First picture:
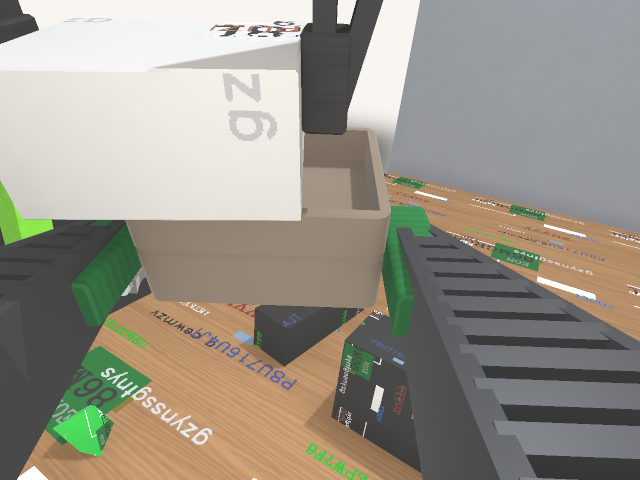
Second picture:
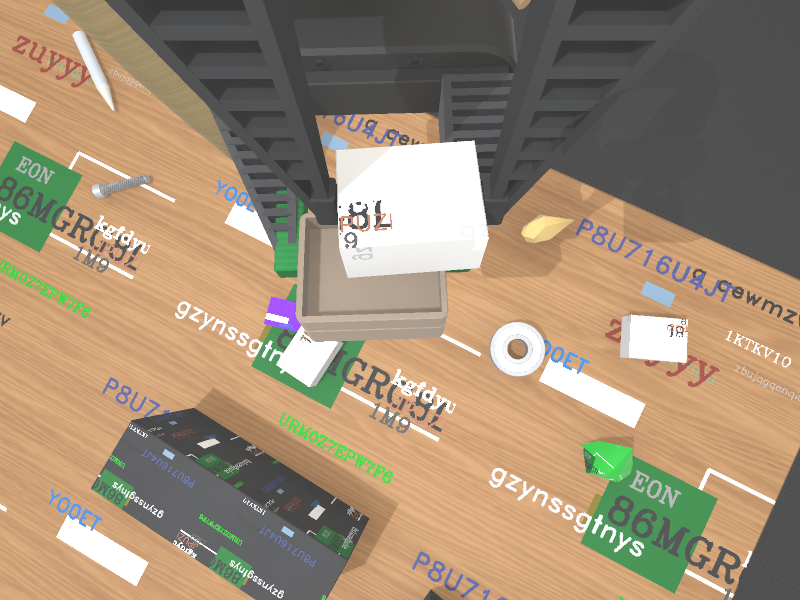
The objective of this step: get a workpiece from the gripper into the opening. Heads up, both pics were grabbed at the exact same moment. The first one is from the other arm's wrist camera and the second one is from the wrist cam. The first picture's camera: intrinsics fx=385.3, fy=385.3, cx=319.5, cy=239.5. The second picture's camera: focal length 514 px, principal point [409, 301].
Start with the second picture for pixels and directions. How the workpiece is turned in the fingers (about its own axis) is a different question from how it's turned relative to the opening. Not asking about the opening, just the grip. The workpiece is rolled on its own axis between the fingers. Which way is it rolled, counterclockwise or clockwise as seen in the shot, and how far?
Counterclockwise, 5°
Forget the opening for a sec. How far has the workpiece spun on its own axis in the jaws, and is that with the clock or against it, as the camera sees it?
5 degrees against the clock
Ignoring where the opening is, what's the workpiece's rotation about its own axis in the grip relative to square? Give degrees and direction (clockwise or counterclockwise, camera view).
5° counterclockwise
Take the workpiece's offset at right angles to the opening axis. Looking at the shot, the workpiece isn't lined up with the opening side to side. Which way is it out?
Right
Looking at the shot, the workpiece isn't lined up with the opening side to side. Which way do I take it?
Left
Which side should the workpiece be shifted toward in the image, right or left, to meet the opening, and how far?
Left, 13 mm
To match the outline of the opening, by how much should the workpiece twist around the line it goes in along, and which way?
Clockwise, 3°.
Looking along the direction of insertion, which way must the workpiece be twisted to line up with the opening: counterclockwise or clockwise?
clockwise
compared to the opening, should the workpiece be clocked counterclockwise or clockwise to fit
clockwise
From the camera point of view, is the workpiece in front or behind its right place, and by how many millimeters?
Behind, 10 mm
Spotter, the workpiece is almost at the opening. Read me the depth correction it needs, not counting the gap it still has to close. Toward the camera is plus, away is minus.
+10 mm
